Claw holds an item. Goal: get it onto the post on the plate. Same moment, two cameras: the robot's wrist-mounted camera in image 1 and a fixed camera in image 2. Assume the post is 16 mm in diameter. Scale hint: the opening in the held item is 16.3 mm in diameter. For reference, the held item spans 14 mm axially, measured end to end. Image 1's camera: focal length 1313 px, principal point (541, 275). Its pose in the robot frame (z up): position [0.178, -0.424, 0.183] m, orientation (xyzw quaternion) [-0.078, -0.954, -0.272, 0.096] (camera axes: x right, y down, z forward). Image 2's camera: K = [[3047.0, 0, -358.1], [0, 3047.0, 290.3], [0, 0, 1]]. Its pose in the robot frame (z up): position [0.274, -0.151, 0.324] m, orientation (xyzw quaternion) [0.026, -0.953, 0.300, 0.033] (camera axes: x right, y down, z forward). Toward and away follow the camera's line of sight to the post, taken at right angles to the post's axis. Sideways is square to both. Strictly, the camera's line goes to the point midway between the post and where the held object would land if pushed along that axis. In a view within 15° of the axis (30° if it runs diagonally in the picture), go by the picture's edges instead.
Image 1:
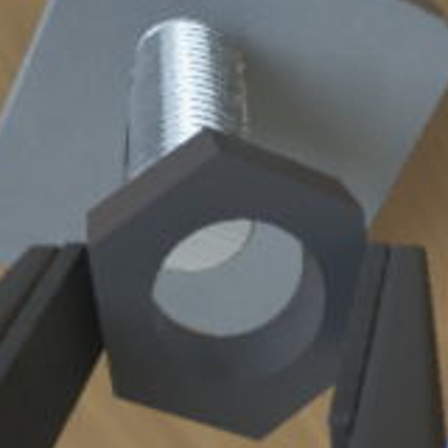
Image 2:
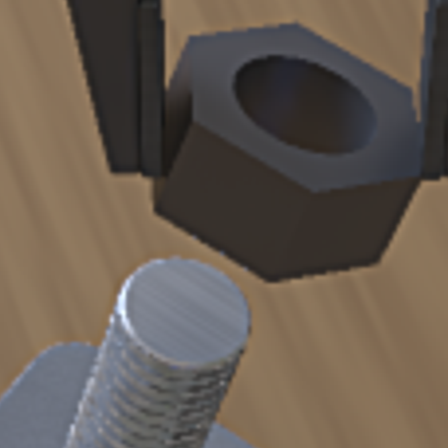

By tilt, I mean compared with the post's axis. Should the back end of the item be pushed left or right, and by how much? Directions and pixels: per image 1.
Left, 5°
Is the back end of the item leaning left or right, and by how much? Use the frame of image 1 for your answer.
Right, 5°
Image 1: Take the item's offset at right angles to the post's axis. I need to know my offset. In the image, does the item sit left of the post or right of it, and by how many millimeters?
Right of it, 4 mm
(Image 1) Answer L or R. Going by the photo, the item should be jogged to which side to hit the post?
L
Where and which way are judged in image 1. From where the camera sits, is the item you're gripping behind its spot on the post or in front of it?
In front
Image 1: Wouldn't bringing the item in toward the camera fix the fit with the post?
No
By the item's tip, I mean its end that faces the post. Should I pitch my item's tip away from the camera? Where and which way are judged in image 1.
No.
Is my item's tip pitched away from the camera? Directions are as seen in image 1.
Yes.
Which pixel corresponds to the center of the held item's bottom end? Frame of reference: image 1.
(225, 262)
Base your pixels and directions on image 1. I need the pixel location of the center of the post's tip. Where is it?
(188, 217)
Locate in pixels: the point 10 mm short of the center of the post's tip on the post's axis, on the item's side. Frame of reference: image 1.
(188, 259)
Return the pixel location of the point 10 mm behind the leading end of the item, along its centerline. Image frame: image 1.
(236, 291)
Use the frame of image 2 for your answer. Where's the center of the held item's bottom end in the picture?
(261, 197)
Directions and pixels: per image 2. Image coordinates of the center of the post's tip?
(186, 310)
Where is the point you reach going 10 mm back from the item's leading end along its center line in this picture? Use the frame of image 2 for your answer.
(293, 129)
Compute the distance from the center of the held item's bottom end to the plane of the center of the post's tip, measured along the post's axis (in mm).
18
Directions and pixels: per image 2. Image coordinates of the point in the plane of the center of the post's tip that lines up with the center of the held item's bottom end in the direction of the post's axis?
(223, 289)
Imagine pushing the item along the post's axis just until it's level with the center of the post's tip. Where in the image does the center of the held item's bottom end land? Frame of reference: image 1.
(221, 186)
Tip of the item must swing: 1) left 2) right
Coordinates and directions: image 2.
2
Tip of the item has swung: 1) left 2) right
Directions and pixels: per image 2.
1
